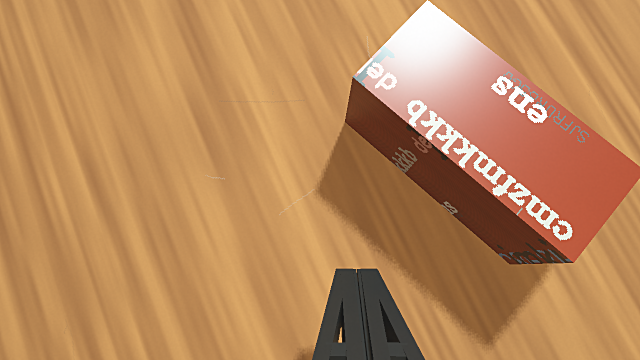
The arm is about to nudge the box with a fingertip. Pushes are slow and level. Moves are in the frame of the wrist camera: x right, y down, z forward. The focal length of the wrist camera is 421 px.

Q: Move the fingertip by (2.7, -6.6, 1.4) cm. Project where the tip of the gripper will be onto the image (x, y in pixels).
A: (440, 49)

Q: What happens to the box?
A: It slides, and turns clockwise by about 40° (seen from above).

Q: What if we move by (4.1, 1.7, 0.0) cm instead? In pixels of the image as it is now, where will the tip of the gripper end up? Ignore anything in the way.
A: (508, 344)

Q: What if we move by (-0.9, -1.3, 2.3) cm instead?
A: (323, 222)

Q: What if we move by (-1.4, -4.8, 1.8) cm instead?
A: (306, 111)

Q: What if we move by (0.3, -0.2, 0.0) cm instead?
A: (366, 272)
